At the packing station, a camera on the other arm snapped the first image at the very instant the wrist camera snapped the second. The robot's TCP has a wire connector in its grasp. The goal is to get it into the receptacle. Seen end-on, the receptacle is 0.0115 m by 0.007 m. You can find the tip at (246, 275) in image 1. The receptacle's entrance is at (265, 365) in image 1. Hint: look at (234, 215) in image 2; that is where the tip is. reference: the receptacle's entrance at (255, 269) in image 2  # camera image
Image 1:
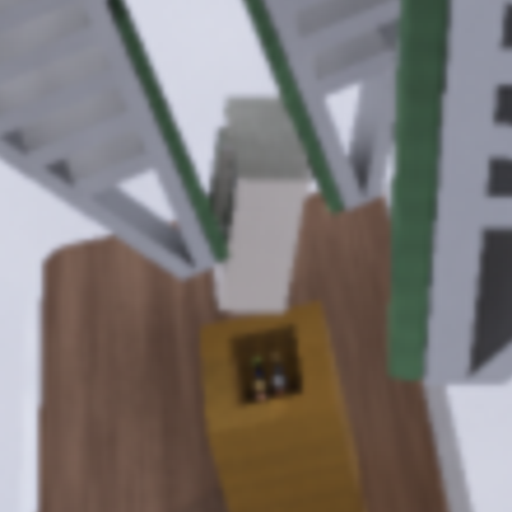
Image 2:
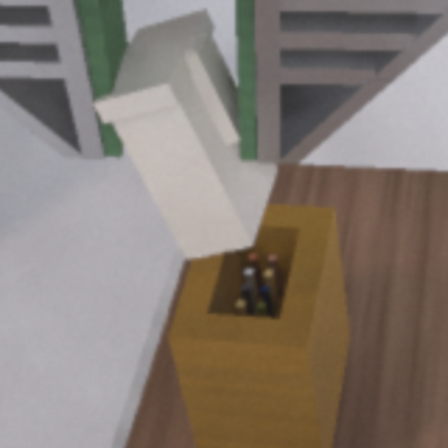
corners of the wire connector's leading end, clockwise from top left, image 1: (210, 237), (273, 239), (284, 314), (218, 313)
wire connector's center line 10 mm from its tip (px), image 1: (258, 198)
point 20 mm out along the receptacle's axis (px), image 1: (223, 203)
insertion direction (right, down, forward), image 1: [0.21, 0.83, 0.51]
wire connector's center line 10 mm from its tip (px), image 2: (189, 126)
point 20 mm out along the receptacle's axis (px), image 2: (226, 113)
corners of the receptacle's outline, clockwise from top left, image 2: (232, 224), (300, 227), (279, 319), (207, 313)
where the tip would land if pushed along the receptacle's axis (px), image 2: (248, 287)
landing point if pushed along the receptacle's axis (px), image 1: (266, 351)
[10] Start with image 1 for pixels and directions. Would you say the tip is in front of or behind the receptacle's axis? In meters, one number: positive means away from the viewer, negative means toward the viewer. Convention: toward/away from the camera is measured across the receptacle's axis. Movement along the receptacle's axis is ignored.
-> 0.0022
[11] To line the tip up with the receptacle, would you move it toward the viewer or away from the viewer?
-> toward
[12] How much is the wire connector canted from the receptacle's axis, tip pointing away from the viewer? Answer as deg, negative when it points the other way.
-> 9.5
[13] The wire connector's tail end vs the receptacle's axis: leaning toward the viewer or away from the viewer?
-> toward
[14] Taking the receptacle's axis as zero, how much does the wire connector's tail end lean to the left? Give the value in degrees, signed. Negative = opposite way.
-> -17.3
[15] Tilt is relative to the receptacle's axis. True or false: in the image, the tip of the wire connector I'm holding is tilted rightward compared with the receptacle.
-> False
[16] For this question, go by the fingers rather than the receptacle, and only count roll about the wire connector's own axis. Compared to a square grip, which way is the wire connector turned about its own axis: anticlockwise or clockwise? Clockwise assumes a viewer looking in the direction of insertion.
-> clockwise
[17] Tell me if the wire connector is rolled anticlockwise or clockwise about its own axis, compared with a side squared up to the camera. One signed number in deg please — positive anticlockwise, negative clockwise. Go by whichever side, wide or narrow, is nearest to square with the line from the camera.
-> 11.1
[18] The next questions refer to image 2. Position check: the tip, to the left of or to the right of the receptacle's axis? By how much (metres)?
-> 0.0009 m left
